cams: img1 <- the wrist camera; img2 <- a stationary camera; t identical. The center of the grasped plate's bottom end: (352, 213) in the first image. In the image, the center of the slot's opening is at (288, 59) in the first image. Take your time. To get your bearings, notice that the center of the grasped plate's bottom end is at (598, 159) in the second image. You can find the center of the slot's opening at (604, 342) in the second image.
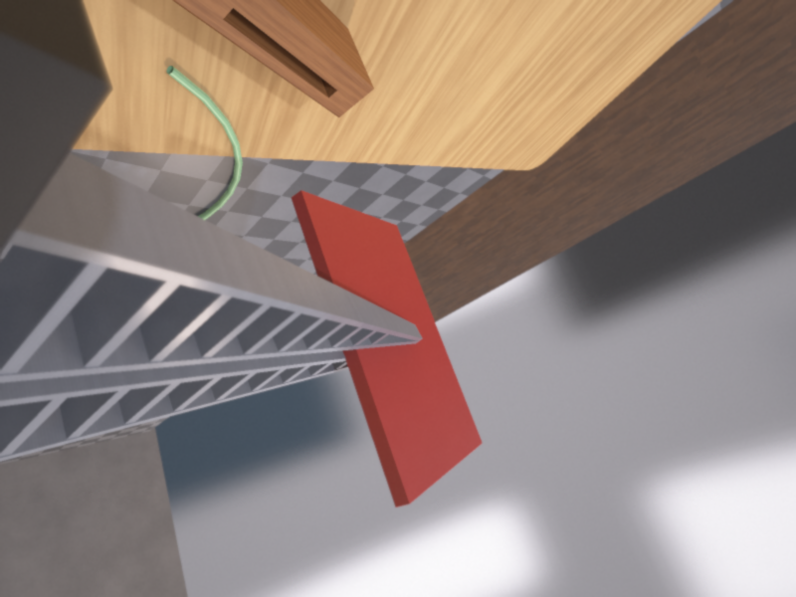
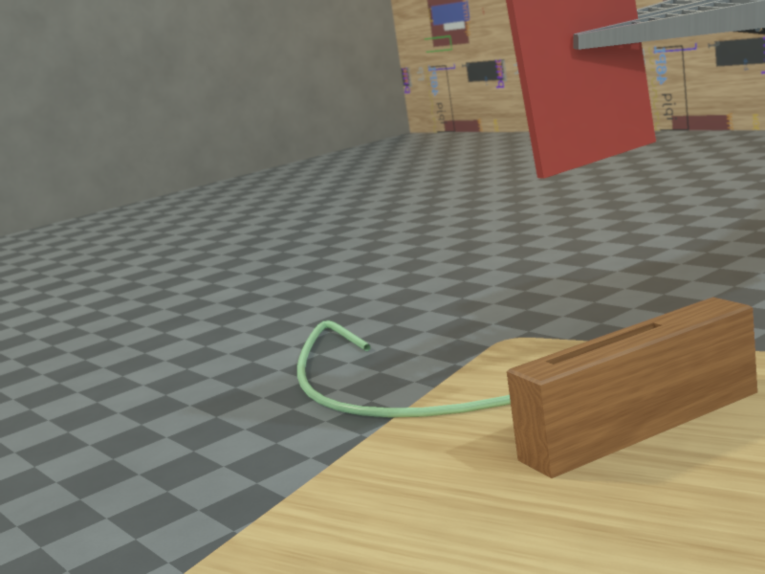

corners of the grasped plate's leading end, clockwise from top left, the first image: (290, 197), (301, 189), (396, 224), (388, 229)
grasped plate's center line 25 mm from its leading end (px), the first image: (376, 280)
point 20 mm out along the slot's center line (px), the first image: (302, 98)
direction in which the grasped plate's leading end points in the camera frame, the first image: [-0.35, -0.91, 0.22]
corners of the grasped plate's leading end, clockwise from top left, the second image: (537, 178), (648, 141), (656, 142), (544, 178)
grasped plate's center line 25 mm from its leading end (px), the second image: (587, 94)
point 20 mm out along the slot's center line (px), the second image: (600, 295)
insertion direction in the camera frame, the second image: [0.15, 0.95, 0.26]
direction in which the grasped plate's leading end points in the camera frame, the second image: [0.21, 0.94, 0.25]
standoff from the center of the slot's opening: 74.8 mm
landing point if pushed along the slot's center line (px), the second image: (616, 343)
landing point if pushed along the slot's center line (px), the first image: (290, 49)
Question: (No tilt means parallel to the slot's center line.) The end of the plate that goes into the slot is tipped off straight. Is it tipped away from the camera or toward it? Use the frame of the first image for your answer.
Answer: toward
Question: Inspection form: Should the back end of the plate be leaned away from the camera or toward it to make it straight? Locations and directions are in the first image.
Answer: The back end should be leaned 4° toward the camera.
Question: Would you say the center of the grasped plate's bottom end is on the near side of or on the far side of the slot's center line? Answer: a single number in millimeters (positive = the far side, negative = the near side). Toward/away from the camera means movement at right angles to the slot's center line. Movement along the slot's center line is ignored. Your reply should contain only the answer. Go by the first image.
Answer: -4.0
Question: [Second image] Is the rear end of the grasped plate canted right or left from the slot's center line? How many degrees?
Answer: left, 3°
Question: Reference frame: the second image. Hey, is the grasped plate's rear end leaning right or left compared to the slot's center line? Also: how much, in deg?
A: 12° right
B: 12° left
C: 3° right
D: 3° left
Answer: D
